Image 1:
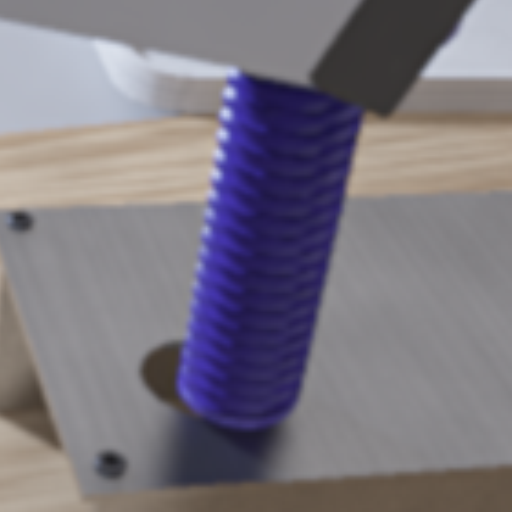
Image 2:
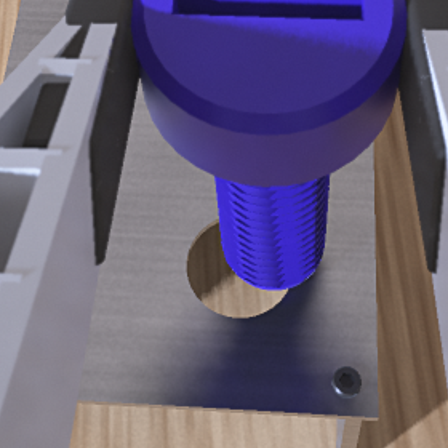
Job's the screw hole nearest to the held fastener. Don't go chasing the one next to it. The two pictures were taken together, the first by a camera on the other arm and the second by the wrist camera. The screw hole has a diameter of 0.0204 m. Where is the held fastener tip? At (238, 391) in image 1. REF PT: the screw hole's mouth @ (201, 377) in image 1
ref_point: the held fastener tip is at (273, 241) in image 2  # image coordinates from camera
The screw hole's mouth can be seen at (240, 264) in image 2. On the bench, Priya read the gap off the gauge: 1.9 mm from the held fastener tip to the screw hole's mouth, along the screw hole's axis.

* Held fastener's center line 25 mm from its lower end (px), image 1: (264, 260)
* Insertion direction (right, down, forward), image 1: [-0.07, 0.73, 0.68]
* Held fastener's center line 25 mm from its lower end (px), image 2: (272, 184)
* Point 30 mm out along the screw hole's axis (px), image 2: (238, 189)
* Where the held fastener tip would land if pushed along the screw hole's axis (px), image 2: (273, 245)
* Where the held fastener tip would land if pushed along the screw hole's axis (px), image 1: (236, 400)
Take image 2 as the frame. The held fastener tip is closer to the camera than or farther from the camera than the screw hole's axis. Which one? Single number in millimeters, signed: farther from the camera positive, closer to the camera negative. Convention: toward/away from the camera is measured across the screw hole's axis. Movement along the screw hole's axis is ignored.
+3.8
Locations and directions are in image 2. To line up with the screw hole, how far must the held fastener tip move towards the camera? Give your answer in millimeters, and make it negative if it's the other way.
+3.8
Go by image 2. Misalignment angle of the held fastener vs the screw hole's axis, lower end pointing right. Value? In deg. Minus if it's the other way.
+1
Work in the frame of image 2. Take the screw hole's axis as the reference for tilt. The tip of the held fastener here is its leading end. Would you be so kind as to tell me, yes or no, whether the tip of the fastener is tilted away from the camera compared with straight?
Yes
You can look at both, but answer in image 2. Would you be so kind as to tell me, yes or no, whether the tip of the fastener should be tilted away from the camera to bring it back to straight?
No
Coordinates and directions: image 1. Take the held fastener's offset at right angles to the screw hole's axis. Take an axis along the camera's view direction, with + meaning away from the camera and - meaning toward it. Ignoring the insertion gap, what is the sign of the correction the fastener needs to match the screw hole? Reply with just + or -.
+
